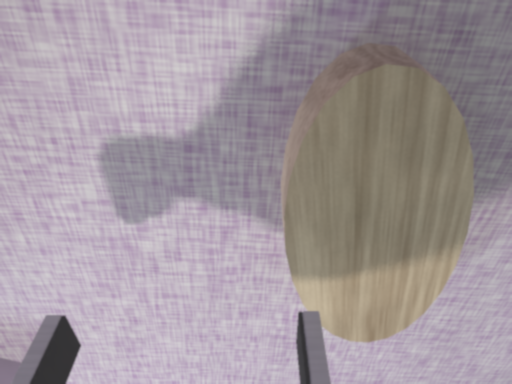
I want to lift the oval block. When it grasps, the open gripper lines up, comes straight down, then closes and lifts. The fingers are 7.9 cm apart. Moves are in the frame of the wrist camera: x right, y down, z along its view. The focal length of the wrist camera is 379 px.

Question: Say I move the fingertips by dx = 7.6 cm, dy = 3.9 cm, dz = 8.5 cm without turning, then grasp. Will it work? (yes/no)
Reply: no

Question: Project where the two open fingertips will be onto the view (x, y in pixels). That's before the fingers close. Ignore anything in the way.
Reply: (275, 343) and (412, 341)

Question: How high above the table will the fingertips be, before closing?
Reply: 1.3 cm
